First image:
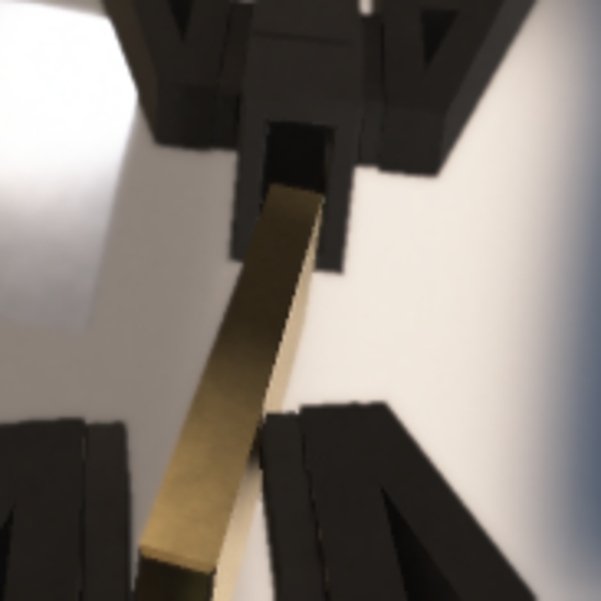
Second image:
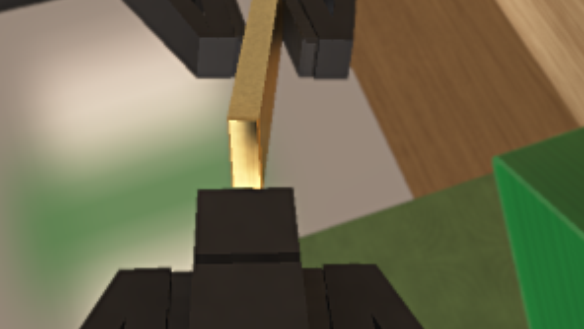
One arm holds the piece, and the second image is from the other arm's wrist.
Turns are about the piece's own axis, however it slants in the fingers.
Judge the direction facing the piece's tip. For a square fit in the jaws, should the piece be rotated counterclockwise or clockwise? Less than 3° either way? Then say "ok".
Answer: clockwise
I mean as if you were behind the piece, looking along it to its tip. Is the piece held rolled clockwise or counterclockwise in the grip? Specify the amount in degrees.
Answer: clockwise, 9°
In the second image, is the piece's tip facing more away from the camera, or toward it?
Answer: toward
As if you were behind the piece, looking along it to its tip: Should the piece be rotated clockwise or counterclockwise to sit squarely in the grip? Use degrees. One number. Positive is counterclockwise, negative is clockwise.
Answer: 9
